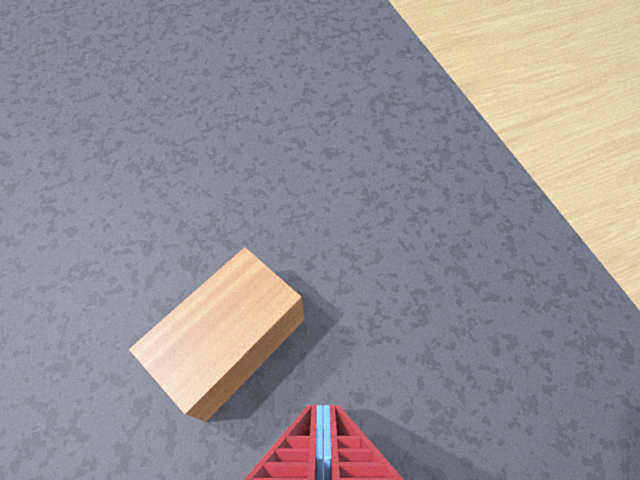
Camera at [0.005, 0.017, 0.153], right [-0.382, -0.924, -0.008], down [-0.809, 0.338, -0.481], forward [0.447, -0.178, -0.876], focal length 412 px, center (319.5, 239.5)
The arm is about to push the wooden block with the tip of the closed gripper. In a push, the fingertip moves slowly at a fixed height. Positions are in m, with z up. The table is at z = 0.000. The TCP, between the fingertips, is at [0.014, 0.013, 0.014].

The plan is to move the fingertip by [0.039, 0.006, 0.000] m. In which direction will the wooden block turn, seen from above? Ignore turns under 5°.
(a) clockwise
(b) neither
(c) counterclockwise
c

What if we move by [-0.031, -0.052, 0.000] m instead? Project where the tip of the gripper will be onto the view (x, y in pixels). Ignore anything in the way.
[525, 465]

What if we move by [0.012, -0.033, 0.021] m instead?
[411, 335]

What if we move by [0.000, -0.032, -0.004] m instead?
[412, 391]

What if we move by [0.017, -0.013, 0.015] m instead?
[340, 350]
